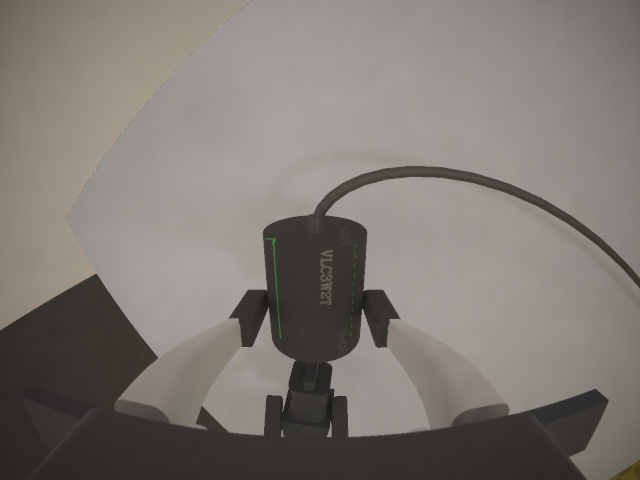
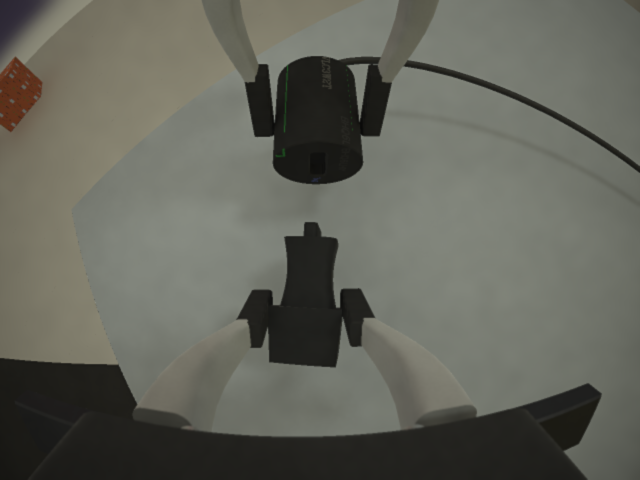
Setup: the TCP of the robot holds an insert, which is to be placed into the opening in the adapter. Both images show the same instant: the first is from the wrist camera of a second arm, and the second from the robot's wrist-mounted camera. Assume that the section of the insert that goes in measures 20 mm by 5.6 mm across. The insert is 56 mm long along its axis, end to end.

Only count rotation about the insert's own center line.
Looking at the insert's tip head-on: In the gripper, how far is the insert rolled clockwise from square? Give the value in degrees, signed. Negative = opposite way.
7
